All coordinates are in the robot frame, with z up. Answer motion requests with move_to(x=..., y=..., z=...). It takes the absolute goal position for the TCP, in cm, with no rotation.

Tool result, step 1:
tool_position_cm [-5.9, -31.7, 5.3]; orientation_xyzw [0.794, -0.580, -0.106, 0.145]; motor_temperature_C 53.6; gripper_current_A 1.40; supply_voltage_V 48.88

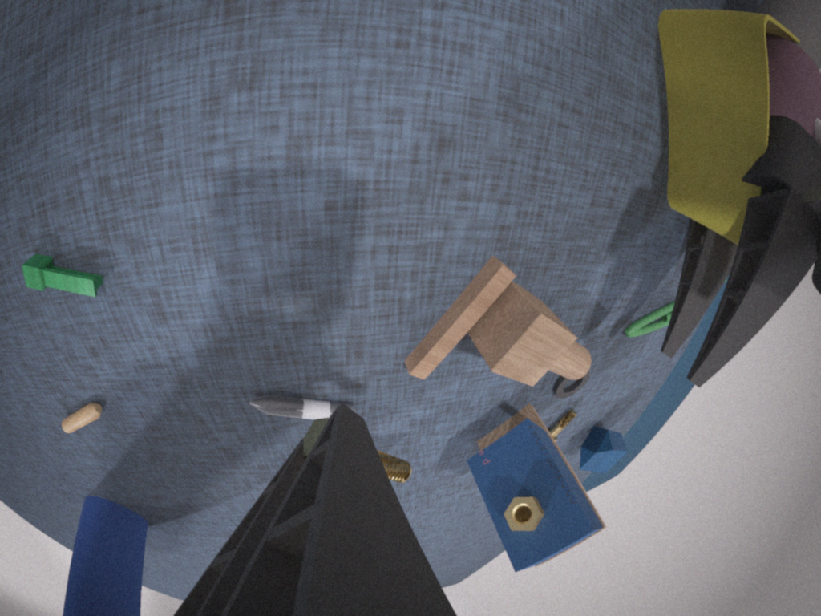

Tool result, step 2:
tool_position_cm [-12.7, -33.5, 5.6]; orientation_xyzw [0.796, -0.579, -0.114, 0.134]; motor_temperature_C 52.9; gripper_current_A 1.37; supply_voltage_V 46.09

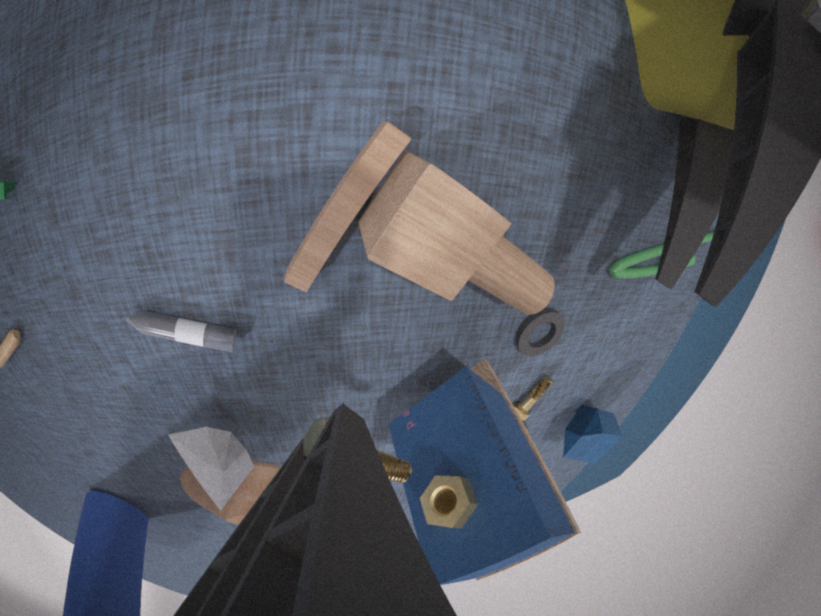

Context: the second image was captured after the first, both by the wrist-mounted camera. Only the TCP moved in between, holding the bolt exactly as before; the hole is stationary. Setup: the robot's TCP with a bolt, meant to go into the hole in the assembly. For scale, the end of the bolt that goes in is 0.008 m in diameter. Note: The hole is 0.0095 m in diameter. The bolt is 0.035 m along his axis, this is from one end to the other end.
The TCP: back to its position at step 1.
move_to(x=-5.9, y=-31.7, z=5.3)
